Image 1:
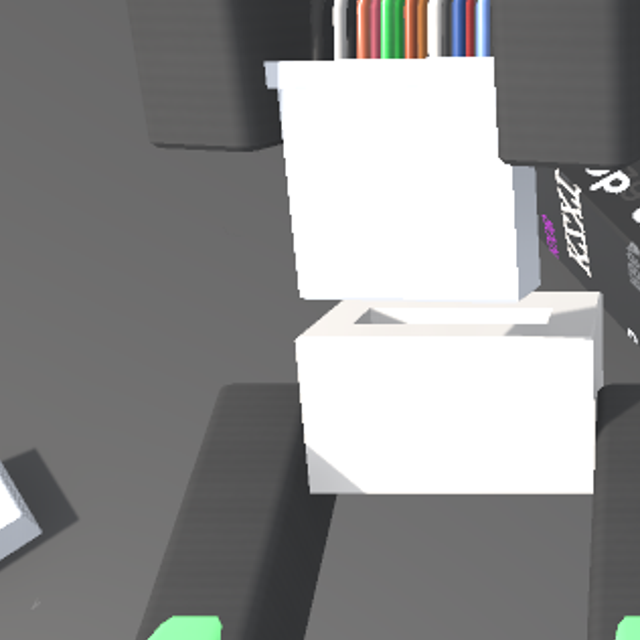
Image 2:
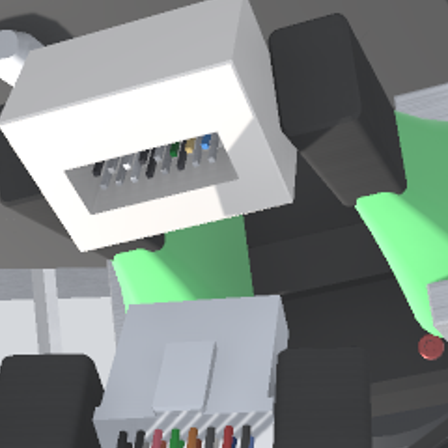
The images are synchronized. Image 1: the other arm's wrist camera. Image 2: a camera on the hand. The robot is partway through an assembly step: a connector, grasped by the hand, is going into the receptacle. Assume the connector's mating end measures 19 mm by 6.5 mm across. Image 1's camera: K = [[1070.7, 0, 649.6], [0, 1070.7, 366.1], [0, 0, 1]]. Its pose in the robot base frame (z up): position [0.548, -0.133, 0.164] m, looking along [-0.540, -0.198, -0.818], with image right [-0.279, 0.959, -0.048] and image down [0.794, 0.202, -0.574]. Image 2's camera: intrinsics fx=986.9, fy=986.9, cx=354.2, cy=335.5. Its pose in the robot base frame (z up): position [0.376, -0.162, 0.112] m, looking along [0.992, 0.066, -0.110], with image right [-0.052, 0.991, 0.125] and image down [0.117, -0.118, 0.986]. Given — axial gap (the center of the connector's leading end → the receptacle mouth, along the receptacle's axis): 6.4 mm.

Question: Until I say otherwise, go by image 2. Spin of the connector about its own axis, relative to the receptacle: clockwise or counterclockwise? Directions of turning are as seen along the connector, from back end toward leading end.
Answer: Clockwise
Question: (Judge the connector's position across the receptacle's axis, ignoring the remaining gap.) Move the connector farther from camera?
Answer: No
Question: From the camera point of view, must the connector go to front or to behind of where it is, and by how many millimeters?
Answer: To front, 15.0 mm
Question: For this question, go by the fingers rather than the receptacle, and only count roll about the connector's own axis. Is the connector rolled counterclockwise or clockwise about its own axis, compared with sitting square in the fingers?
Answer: Counterclockwise
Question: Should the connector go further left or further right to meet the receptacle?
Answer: left
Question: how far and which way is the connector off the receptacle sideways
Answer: 10.1 mm right
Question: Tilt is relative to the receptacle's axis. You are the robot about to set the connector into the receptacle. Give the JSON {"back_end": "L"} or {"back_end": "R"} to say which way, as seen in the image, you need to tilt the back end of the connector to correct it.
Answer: {"back_end": "R"}
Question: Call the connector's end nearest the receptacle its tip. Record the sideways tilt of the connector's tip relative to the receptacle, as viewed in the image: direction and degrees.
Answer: Right, 2°
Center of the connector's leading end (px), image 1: [422, 293]
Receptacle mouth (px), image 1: [455, 315]
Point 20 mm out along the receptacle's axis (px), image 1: [445, 116]
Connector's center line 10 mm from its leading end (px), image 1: [413, 175]
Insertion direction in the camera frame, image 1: [0.00, 0.96, 0.29]
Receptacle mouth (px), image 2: [151, 174]
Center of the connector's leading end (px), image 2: [209, 316]
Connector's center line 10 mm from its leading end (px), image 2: [198, 375]
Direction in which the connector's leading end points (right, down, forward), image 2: [0.03, -0.71, 0.71]
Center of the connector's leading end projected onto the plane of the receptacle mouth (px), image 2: [215, 282]
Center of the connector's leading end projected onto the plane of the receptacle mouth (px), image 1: [426, 365]
